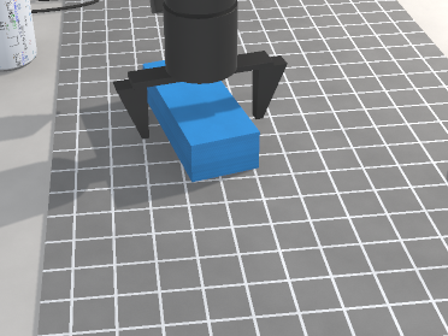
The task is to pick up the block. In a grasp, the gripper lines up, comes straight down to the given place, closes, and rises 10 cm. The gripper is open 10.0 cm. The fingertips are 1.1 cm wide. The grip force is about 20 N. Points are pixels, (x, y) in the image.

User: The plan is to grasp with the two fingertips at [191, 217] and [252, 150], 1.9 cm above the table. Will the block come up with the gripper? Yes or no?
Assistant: No
